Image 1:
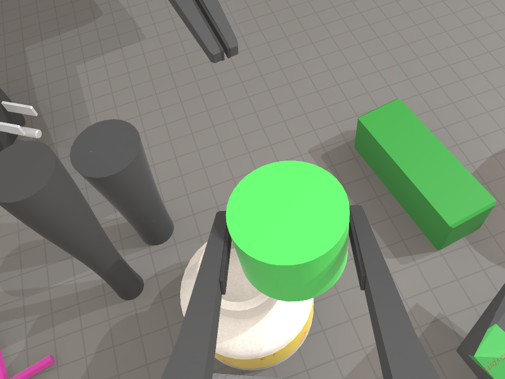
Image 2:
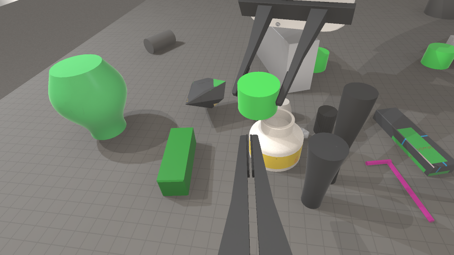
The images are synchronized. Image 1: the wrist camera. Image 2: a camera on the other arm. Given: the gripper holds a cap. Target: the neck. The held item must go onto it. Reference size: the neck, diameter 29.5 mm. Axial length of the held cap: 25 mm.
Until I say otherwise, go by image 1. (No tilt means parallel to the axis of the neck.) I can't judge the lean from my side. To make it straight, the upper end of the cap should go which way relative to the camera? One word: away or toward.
toward

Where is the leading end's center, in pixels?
(292, 250)

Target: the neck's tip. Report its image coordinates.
(238, 267)

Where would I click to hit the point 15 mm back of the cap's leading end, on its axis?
(289, 227)

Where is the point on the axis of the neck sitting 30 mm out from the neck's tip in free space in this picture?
(224, 227)

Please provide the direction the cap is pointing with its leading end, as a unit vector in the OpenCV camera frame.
[0.14, 0.57, 0.81]

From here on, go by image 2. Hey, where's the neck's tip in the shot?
(277, 117)

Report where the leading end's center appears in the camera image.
(257, 106)

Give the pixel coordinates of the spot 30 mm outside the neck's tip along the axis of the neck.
(280, 89)

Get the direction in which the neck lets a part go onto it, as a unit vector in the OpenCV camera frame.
[0.05, 0.75, 0.66]

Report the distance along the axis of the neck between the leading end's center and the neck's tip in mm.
8 mm

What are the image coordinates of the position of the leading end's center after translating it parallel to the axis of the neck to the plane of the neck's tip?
(257, 113)

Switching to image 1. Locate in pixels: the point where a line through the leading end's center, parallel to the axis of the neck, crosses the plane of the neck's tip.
(293, 260)

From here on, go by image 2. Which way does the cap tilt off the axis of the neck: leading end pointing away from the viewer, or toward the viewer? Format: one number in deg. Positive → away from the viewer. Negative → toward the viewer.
4

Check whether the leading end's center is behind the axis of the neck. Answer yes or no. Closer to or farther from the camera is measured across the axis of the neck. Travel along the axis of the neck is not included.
yes
